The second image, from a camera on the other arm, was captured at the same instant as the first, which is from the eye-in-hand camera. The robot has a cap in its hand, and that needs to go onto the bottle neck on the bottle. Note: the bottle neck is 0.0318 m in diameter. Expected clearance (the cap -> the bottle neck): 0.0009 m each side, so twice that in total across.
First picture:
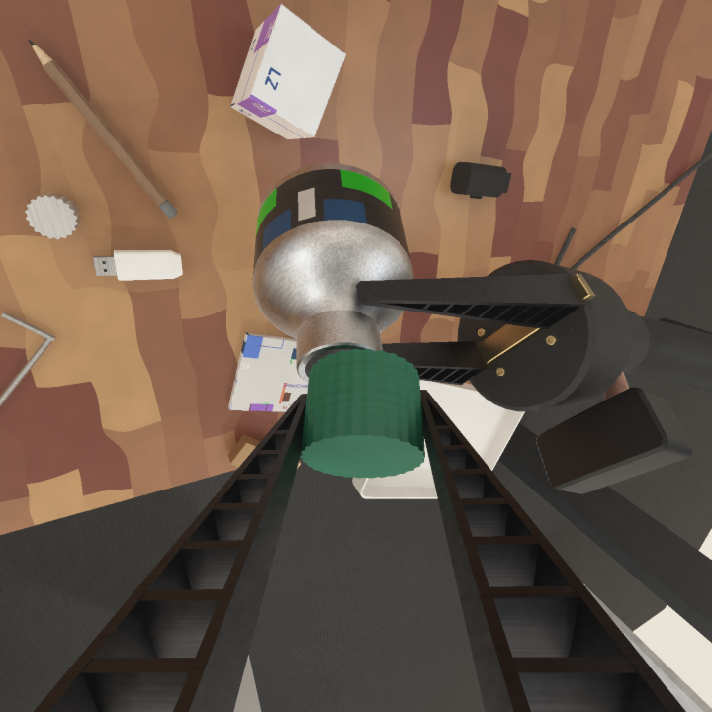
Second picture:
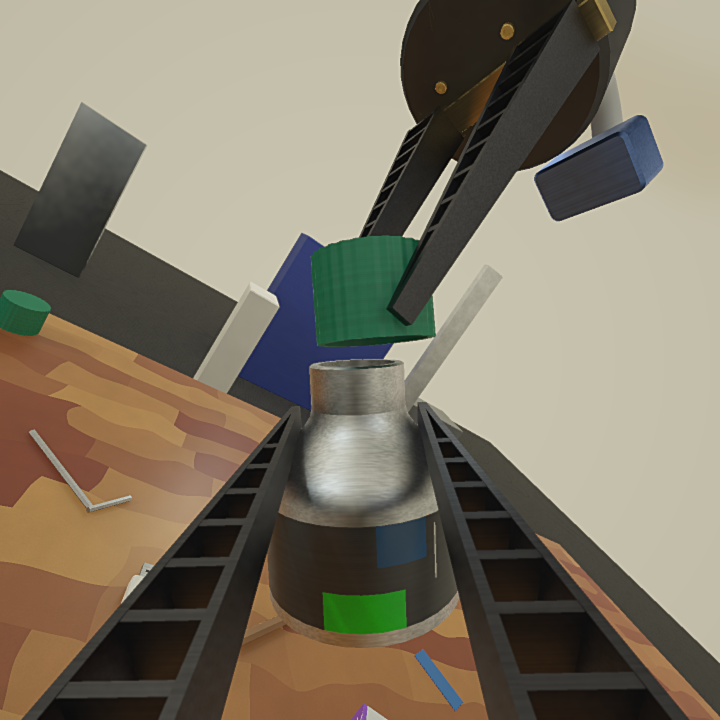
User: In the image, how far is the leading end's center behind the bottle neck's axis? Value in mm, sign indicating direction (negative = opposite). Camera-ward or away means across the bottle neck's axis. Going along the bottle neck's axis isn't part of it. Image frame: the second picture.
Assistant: -5.0

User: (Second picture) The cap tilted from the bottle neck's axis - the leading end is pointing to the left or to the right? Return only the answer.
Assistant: right

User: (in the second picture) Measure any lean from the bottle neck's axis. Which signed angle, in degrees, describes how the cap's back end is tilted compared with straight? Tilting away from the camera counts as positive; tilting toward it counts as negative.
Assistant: +5.9°

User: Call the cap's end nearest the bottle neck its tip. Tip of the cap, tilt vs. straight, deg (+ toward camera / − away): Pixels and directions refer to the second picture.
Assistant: 5.9°
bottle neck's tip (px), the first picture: (340, 369)
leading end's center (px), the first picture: (363, 380)
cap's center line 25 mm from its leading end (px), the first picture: (362, 449)
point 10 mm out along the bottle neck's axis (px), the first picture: (342, 393)
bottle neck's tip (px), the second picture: (356, 362)
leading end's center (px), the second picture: (376, 341)
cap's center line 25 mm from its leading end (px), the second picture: (370, 264)
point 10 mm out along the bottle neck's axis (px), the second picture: (355, 333)
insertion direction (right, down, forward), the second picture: [0.04, 1.00, 0.08]
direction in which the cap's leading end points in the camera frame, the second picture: [0.08, 1.00, -0.03]
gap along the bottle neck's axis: 7.1 mm
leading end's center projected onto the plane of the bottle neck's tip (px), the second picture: (376, 363)
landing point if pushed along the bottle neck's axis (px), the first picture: (361, 362)

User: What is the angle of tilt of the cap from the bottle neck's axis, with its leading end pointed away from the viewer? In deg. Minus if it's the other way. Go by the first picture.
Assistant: +1.3
